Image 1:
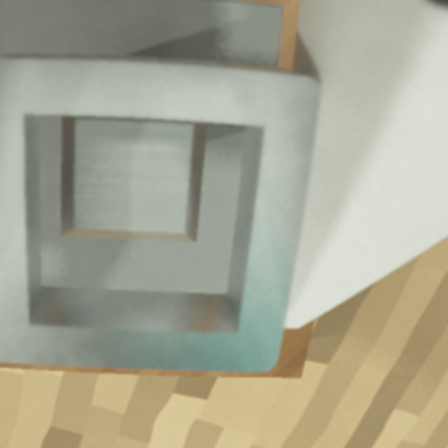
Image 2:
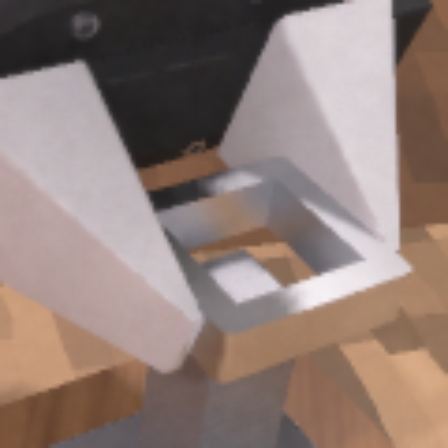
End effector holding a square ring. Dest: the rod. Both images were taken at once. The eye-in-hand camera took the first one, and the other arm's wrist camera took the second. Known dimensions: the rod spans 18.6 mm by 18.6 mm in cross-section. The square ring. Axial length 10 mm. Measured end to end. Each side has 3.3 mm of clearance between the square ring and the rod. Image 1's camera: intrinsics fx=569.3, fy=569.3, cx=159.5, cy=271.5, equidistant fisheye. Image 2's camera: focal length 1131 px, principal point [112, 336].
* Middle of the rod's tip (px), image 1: [131, 177]
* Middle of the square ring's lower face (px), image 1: [138, 201]
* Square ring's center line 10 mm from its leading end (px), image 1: [138, 230]
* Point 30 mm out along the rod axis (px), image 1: [126, 283]
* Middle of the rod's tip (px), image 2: [233, 284]
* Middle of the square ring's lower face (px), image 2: [248, 285]
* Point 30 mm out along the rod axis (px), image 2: [259, 134]
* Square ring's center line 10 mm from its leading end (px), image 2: [257, 238]
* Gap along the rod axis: 1.5 mm
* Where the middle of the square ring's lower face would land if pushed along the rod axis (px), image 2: [247, 292]
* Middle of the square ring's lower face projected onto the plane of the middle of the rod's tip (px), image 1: [138, 197]
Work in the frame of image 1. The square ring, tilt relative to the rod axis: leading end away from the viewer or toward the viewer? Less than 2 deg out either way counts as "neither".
neither
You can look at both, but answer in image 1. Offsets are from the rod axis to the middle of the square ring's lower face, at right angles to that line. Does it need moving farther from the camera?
No.
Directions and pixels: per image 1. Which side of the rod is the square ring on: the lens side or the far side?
the far side
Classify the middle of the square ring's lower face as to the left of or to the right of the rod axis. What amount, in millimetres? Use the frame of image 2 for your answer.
Right, 2.6 mm
